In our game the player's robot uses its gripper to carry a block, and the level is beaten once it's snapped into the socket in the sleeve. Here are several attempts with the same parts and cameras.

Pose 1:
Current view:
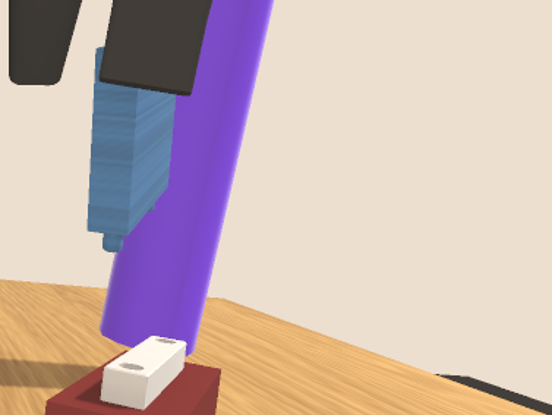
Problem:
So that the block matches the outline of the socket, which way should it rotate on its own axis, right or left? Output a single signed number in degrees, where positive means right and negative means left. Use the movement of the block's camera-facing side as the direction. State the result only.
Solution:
-2
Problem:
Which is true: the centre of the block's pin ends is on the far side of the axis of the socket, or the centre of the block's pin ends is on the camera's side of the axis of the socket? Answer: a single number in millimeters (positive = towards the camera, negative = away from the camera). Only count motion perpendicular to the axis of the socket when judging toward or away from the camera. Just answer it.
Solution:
-16.3
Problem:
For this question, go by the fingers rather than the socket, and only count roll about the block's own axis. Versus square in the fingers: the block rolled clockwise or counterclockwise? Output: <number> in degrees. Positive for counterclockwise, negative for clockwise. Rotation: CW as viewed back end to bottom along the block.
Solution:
-14
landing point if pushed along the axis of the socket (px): [117, 337]

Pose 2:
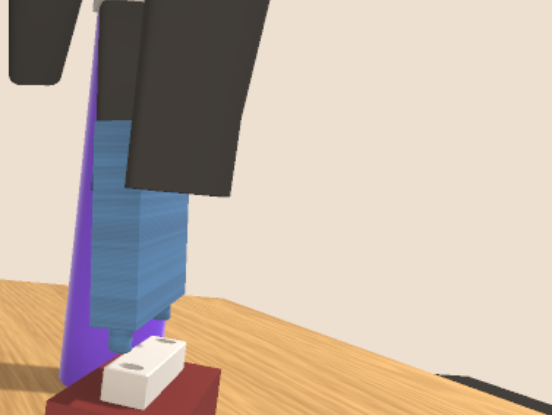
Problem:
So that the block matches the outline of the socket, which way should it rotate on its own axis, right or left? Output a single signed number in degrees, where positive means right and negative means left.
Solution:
1
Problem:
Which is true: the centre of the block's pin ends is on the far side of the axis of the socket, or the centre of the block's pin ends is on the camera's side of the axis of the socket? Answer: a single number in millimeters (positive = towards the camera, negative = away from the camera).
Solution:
10.7
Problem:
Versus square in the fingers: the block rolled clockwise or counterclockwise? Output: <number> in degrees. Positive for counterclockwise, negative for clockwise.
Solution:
-25
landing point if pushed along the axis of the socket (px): [139, 358]

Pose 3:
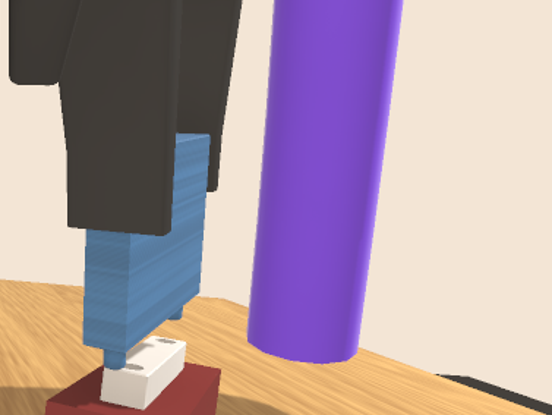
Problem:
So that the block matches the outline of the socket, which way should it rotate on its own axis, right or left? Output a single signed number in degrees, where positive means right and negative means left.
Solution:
7
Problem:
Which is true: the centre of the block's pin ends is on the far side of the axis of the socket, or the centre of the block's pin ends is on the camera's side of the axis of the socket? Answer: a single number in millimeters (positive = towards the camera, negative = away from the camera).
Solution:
6.5
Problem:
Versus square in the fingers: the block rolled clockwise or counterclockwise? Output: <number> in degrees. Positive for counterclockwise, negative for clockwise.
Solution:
-7
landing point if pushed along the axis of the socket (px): [144, 356]

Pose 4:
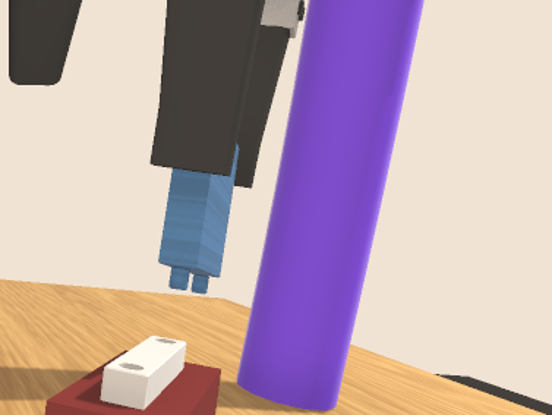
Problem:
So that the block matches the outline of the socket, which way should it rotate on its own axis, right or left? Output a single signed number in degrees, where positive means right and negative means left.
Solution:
0
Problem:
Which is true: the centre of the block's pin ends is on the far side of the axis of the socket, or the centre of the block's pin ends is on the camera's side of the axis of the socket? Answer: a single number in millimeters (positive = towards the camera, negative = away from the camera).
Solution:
-33.6
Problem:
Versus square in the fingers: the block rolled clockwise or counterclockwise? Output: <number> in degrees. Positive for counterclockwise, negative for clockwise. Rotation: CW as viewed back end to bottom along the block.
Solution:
0
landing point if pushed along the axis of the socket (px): [183, 337]

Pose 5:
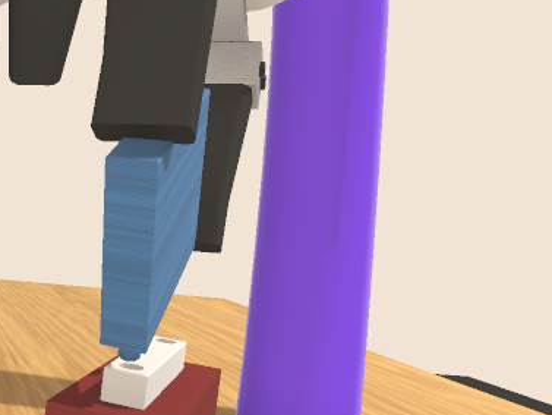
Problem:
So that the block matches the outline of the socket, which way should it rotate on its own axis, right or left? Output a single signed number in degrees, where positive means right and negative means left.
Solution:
-1
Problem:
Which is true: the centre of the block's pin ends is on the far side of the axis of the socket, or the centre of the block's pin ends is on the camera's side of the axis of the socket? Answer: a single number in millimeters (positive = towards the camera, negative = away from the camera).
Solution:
7.2
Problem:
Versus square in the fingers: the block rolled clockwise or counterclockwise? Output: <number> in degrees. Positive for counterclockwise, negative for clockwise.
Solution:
3
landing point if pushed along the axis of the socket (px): [145, 357]

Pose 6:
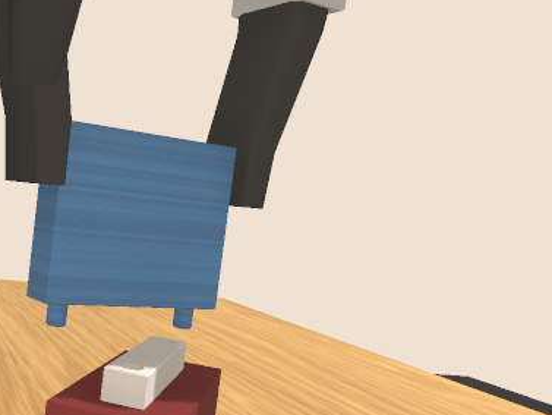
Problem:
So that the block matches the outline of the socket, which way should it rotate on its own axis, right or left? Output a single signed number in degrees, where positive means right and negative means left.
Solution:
41
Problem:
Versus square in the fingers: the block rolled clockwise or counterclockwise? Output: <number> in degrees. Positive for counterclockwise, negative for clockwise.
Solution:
1
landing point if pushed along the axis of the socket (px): [119, 348]

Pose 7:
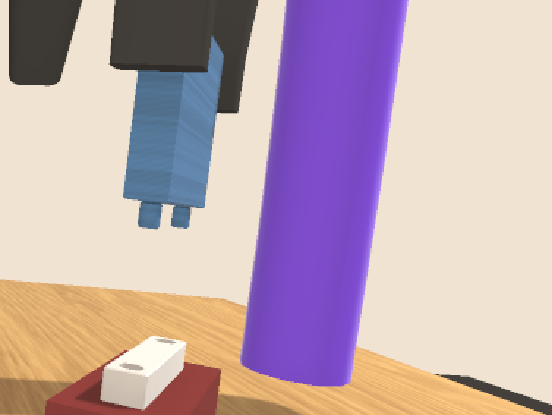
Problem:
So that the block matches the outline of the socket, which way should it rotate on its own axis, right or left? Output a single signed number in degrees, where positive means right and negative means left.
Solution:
0
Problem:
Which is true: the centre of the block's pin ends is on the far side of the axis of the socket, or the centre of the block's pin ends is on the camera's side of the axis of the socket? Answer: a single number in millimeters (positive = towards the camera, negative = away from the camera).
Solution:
0.0
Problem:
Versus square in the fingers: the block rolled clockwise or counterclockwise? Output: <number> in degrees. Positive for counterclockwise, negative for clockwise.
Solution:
0
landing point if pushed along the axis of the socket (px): [150, 352]

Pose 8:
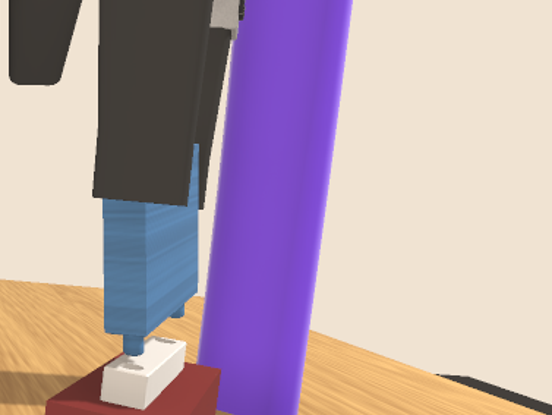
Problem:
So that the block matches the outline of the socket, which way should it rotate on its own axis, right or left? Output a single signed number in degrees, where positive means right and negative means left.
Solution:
3
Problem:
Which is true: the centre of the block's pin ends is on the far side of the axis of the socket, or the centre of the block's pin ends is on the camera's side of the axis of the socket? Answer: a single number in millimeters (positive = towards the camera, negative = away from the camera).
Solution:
-6.7
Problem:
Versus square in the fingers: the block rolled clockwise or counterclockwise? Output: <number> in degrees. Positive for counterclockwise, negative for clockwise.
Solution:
-9
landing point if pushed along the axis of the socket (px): [154, 348]
